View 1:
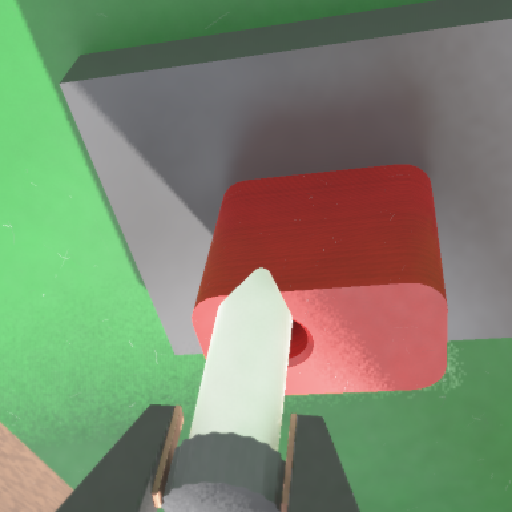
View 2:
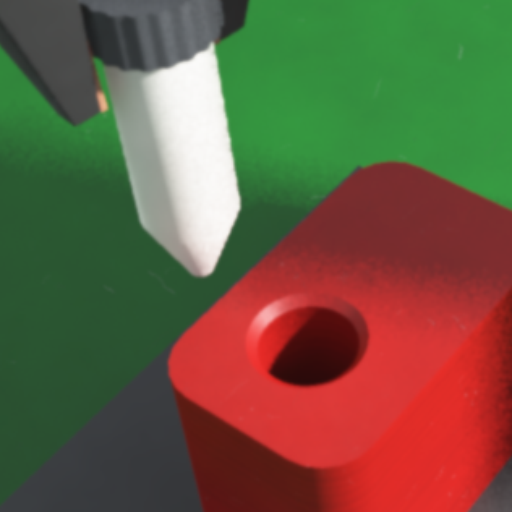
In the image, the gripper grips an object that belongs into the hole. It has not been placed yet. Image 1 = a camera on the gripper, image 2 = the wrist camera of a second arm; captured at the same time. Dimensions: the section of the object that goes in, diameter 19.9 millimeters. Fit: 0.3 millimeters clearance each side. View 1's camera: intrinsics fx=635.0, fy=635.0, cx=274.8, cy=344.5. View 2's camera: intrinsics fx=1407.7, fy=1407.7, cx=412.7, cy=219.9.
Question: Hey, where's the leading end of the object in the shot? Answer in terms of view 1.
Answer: (262, 274)
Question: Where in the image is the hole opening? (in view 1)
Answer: (275, 342)
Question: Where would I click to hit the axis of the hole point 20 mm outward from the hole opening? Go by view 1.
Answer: (268, 392)
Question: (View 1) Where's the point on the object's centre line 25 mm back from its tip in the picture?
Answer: (251, 338)
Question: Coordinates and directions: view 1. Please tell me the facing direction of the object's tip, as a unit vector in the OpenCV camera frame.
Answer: [0.09, -0.73, 0.68]
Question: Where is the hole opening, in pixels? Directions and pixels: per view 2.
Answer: (307, 338)
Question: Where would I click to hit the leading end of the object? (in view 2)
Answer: (201, 267)
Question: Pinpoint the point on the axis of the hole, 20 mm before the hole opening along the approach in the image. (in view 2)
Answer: (298, 271)
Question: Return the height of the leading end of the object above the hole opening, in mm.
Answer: 1.4 mm
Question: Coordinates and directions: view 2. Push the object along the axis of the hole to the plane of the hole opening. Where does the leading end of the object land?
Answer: (202, 272)
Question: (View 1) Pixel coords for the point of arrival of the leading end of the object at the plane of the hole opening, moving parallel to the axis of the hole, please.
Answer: (262, 271)
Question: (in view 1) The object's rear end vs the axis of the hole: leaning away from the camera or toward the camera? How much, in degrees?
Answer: 0.0°
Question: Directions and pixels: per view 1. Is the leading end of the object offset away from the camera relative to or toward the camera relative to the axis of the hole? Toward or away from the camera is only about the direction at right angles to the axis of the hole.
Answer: toward
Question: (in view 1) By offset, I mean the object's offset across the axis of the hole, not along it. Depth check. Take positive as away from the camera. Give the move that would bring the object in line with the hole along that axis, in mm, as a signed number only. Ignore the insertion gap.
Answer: +28.5
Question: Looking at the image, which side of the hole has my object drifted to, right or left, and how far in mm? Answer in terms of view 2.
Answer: Left, 18.7 mm
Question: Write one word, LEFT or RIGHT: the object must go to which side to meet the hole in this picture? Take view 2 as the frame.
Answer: RIGHT
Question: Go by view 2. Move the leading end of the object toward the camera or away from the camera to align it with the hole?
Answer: toward
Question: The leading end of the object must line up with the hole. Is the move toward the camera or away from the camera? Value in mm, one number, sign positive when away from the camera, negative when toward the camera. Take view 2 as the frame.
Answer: -22.6
